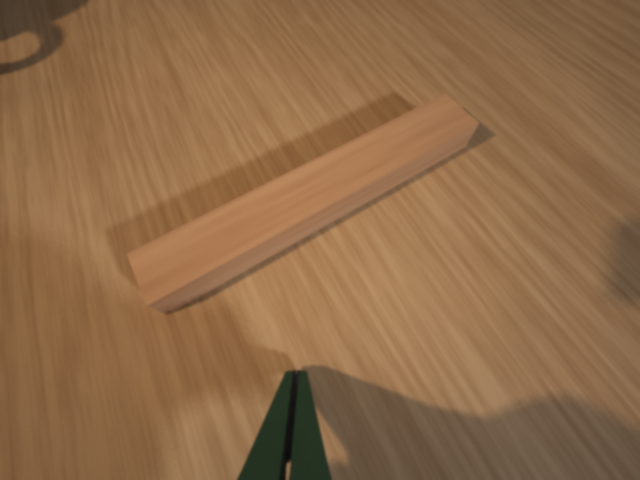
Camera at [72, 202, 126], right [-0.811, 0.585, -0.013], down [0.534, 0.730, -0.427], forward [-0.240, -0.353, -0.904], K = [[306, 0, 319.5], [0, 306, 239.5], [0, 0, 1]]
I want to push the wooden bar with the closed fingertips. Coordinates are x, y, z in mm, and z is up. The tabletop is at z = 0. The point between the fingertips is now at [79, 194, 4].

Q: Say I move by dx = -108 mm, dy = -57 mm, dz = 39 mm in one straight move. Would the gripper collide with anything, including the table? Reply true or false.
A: false
